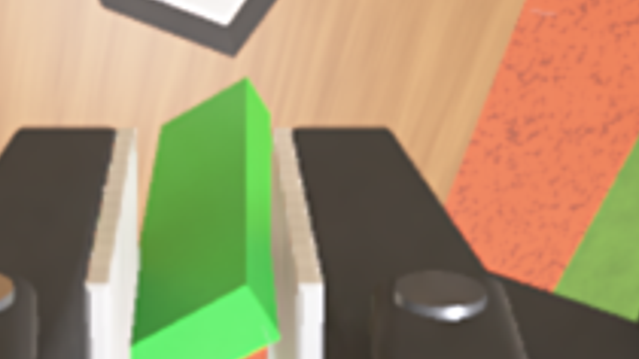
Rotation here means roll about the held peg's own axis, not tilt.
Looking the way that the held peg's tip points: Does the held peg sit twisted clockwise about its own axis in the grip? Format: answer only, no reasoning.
no

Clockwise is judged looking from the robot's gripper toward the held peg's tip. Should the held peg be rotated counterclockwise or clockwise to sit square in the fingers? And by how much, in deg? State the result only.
clockwise, 32 degrees
